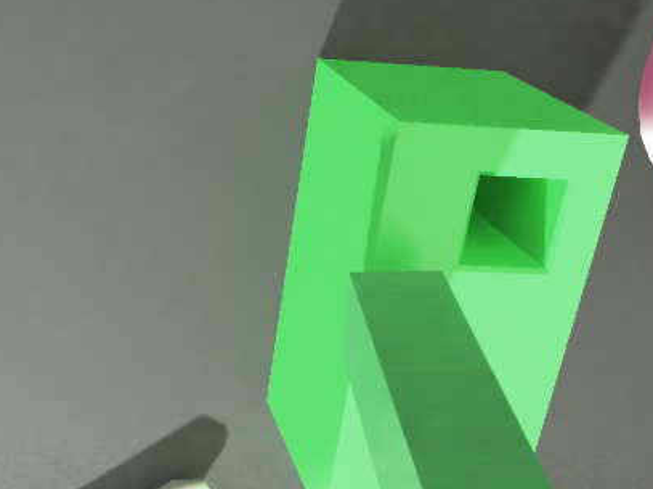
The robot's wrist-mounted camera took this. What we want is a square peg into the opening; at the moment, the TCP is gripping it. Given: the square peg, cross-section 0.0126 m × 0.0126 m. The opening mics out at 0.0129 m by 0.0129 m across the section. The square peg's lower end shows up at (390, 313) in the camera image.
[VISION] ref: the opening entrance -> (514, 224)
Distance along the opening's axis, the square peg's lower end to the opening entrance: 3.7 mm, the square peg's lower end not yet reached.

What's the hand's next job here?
Tilt the square peg's back end 7 deg right and 4 deg up in the image, pivoting on its tip. Turn it 6 deg clockwise, as seen from its back end. Shift the square peg 17.7 mm right and 10.7 mm up in the image. Then push it straight in.
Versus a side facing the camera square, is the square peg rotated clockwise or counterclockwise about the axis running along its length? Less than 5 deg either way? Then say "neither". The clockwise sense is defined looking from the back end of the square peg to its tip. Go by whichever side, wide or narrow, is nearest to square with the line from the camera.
clockwise
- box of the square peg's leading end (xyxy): [341, 270, 442, 353]
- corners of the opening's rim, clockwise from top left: (481, 176), (570, 180), (545, 270), (460, 266)
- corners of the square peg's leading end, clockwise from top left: (349, 272), (442, 270), (430, 352), (341, 353)
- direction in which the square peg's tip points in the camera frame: [0.00, -0.56, 0.83]
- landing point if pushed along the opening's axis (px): (382, 302)
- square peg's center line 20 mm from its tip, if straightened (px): (440, 377)
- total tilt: 8 deg
